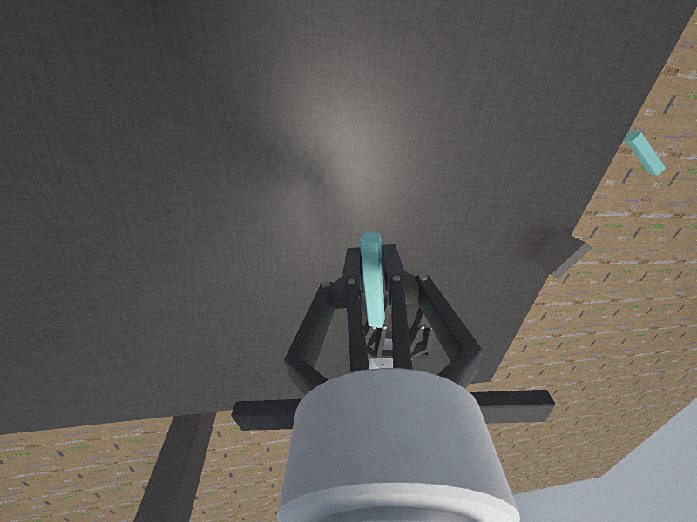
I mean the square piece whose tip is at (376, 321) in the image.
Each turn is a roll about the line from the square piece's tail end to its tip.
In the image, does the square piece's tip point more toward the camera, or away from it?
away
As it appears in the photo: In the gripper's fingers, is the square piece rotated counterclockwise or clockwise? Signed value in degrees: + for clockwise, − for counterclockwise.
+15
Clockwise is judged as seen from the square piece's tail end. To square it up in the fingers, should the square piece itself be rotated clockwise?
no
